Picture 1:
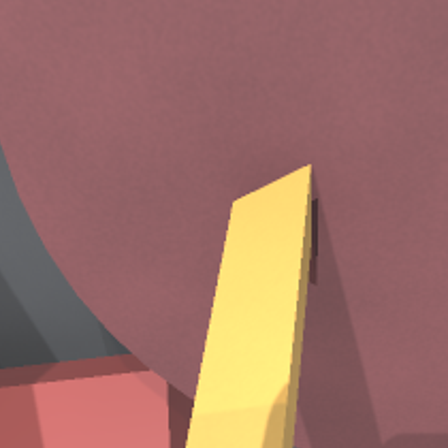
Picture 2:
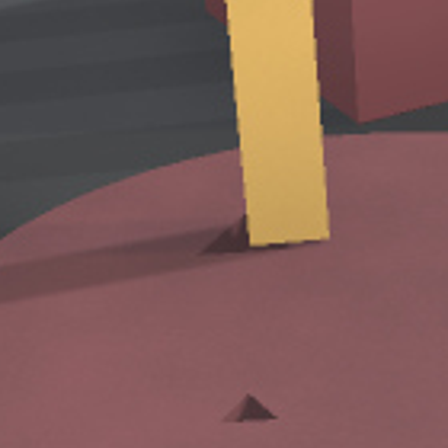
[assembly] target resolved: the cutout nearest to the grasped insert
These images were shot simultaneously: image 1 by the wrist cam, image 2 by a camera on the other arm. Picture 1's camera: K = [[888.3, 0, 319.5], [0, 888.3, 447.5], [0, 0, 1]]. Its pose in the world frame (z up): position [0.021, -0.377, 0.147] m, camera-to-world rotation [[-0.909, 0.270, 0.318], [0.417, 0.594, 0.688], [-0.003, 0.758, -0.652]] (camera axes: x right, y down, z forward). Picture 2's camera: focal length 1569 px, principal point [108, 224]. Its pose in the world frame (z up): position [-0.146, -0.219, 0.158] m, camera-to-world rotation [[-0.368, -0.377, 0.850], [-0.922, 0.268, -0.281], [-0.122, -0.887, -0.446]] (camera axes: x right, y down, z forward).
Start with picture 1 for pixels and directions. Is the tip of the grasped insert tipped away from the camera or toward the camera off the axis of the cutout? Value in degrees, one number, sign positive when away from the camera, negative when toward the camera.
0

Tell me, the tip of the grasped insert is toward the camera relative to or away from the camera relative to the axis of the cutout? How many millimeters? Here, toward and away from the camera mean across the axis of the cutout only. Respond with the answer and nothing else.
toward, 7.0 mm

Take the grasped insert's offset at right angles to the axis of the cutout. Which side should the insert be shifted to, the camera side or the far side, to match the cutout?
The far side, 7.0 mm.

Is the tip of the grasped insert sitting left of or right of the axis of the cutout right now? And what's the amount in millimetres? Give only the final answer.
left, 0.5 mm

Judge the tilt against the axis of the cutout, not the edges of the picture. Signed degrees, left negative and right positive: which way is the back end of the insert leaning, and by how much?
-3°

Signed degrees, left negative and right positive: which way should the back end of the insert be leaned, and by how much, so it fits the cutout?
+3°

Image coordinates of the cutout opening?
[286, 243]

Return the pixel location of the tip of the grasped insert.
[285, 203]

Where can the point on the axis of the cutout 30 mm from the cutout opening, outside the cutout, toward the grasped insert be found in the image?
[280, 392]

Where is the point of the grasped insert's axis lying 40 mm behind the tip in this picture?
[257, 418]

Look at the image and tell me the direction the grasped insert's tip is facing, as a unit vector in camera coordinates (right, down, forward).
[0.05, -0.76, 0.65]

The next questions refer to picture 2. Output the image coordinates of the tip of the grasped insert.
[288, 232]

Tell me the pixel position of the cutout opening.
[244, 238]

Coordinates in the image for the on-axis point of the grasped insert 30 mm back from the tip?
[273, 53]

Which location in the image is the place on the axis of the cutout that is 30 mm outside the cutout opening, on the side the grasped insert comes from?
[228, 64]

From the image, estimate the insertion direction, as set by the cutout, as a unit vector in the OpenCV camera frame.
[0.12, 0.89, 0.45]

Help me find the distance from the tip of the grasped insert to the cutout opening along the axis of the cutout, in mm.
0.5 mm

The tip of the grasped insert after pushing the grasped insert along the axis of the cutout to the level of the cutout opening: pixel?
[288, 235]

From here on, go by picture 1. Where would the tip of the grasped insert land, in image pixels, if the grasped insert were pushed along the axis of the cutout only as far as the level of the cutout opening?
[285, 201]
